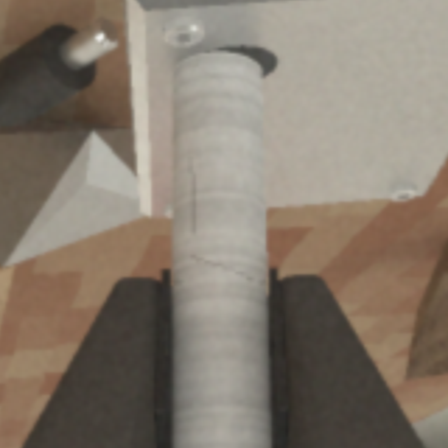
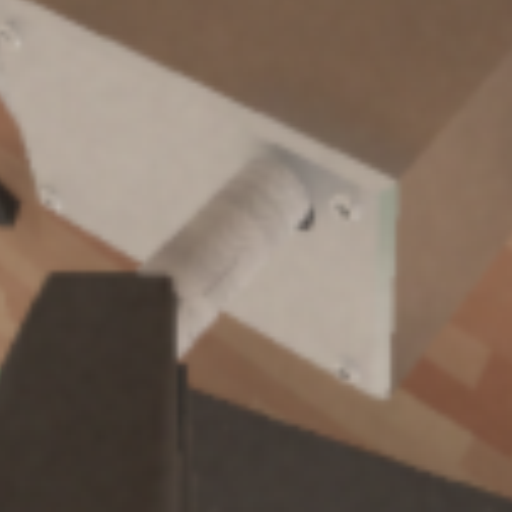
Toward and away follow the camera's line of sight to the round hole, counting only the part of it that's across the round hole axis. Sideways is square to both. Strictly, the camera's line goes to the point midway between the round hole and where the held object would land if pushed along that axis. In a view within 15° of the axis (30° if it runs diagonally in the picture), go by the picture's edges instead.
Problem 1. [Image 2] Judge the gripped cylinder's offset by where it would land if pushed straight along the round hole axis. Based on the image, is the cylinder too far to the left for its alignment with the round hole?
Yes
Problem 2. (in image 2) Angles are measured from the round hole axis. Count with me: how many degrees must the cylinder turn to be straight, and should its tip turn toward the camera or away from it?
6 degrees, toward the camera.
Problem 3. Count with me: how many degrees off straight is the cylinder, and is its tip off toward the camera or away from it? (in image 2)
6 degrees, away from the camera.
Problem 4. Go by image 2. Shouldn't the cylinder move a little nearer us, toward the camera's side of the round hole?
No
